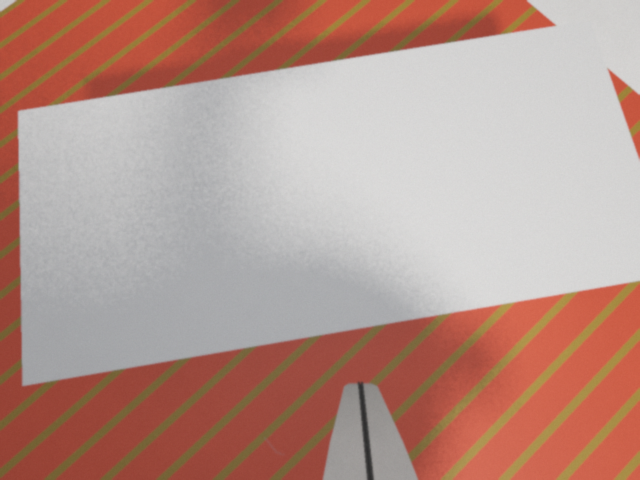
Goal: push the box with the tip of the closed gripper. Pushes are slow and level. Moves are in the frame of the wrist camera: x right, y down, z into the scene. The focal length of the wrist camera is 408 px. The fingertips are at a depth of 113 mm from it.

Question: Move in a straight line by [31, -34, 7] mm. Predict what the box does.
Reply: It slides, and turns counterclockwise by about 10° (seen from above).

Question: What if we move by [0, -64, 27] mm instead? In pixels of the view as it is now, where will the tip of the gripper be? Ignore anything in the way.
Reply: [352, 176]

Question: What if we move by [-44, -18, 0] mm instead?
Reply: [202, 327]

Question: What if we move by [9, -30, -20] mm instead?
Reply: [409, 294]

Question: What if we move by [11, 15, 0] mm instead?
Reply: [400, 445]
